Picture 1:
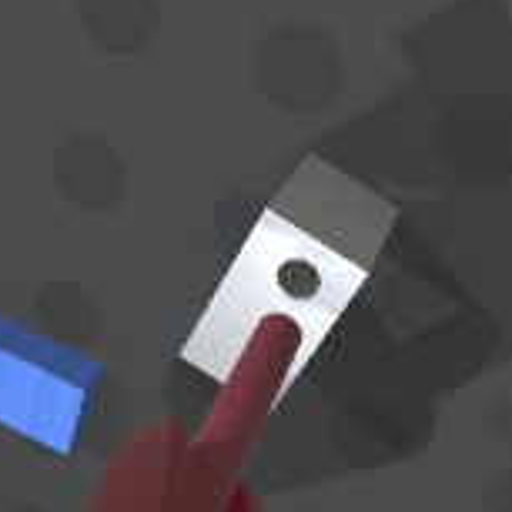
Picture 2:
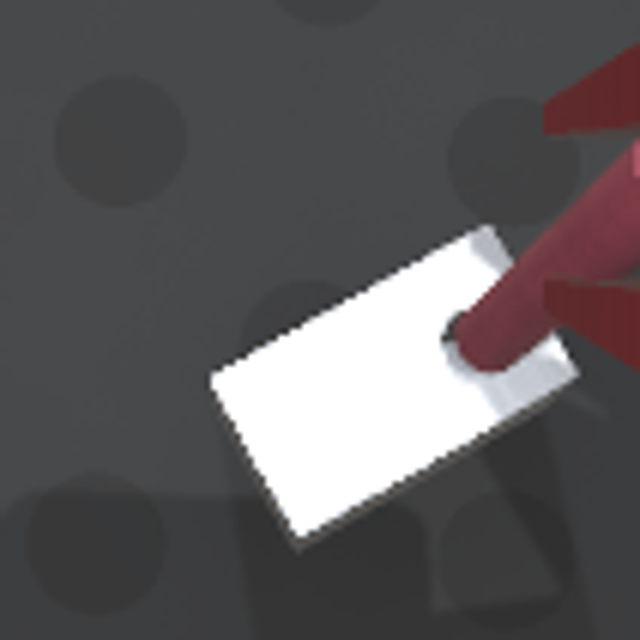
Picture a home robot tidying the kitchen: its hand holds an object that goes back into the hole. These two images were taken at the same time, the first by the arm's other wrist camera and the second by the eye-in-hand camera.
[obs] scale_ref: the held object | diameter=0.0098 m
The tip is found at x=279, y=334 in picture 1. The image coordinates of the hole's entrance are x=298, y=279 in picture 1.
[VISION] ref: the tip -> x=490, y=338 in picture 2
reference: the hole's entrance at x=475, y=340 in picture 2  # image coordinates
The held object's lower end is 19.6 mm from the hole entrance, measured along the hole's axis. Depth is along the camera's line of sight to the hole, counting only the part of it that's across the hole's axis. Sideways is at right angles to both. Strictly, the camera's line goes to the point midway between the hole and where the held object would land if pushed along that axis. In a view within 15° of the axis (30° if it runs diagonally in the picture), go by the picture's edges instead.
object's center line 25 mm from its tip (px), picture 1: x=249, y=392
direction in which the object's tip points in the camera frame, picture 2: [-0.27, 0.26, 0.93]
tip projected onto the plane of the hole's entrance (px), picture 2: x=474, y=361
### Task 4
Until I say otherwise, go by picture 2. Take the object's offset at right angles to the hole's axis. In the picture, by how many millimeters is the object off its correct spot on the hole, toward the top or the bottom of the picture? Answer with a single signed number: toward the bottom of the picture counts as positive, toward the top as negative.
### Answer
+3.1 mm
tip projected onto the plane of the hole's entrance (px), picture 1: x=305, y=290
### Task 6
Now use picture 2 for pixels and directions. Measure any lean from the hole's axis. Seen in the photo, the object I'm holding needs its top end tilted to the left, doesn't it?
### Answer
Yes
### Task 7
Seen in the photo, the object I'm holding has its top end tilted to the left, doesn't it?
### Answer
No
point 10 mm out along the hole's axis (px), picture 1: x=285, y=300
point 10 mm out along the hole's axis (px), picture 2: x=482, y=328
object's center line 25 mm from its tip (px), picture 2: x=534, y=298
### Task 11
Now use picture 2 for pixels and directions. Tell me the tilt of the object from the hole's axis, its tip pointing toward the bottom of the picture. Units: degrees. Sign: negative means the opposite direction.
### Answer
1.5
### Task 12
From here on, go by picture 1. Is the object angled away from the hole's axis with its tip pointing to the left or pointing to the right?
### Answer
left
